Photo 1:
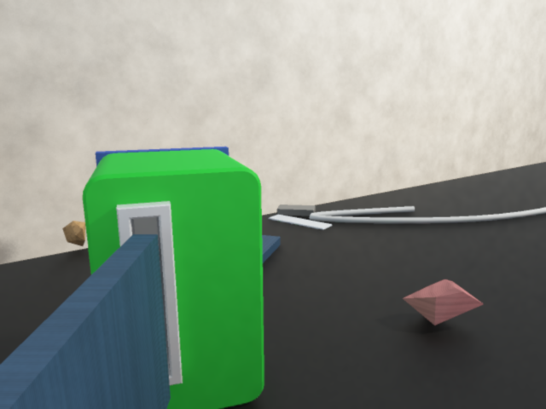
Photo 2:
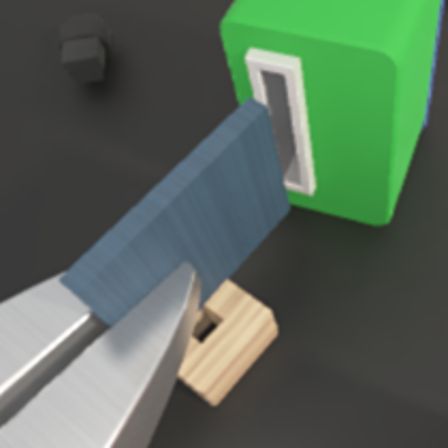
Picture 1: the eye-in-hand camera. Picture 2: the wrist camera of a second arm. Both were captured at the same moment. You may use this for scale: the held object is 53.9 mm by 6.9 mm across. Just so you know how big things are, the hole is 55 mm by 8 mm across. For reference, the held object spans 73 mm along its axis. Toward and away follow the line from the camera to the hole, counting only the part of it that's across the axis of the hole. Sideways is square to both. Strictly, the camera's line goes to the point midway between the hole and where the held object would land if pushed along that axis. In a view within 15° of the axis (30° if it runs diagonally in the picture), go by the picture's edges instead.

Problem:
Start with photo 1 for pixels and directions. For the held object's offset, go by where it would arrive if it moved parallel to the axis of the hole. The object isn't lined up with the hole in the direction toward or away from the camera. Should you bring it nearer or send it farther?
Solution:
Nearer
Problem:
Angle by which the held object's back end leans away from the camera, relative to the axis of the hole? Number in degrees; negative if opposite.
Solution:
1
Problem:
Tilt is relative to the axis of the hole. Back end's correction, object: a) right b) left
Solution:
a
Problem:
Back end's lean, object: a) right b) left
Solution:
b
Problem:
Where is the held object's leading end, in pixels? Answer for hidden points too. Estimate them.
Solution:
(153, 320)
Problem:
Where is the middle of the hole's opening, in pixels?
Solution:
(151, 302)
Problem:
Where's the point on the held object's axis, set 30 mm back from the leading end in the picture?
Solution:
(115, 388)
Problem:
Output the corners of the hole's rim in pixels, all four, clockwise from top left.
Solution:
(130, 219), (158, 217), (170, 376), (145, 380)
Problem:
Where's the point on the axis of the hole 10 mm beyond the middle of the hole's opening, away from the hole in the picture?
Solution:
(152, 317)
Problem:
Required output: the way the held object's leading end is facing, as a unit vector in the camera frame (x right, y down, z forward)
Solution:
[0.02, -0.26, 0.97]
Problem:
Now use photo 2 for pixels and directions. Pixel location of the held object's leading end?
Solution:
(273, 159)
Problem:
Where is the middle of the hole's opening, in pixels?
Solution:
(282, 136)
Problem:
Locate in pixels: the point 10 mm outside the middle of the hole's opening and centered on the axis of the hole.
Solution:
(271, 158)
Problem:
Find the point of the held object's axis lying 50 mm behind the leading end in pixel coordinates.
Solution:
(167, 269)
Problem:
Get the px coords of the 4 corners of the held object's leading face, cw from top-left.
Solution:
(250, 96), (268, 106), (290, 208), (276, 200)
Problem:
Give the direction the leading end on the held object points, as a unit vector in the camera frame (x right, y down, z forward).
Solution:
[0.59, -0.72, 0.36]
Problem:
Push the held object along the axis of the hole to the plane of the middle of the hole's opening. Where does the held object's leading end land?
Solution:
(283, 138)
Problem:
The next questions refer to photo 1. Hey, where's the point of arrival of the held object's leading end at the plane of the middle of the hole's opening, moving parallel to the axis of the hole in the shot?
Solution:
(151, 306)
